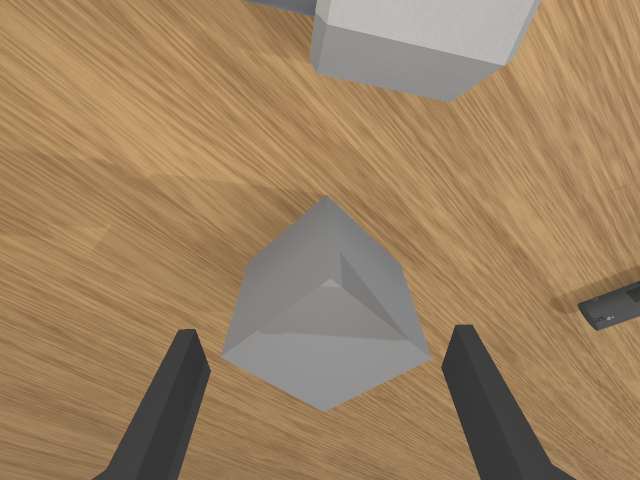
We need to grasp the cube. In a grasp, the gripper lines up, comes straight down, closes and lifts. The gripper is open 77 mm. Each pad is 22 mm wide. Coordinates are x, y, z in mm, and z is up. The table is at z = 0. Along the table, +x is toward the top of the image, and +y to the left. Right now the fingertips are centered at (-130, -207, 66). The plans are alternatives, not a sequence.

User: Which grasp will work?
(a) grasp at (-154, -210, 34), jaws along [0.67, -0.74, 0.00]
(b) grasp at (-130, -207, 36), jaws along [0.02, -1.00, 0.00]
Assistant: (a)

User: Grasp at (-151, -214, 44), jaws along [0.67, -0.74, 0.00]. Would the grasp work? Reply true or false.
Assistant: true

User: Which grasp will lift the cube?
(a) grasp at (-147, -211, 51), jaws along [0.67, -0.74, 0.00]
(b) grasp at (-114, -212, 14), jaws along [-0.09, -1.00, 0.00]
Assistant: (a)

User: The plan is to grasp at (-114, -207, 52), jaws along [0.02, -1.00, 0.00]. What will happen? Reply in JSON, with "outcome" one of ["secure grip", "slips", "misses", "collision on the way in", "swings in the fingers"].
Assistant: {"outcome": "slips"}

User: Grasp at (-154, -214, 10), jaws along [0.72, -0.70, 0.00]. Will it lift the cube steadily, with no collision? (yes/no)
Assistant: yes

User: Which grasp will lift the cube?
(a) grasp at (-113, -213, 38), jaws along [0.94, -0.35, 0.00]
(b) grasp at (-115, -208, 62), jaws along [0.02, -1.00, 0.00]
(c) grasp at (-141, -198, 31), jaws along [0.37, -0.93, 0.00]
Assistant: (c)

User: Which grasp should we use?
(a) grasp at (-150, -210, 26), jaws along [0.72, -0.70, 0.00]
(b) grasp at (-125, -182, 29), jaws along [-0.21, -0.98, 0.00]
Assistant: (a)
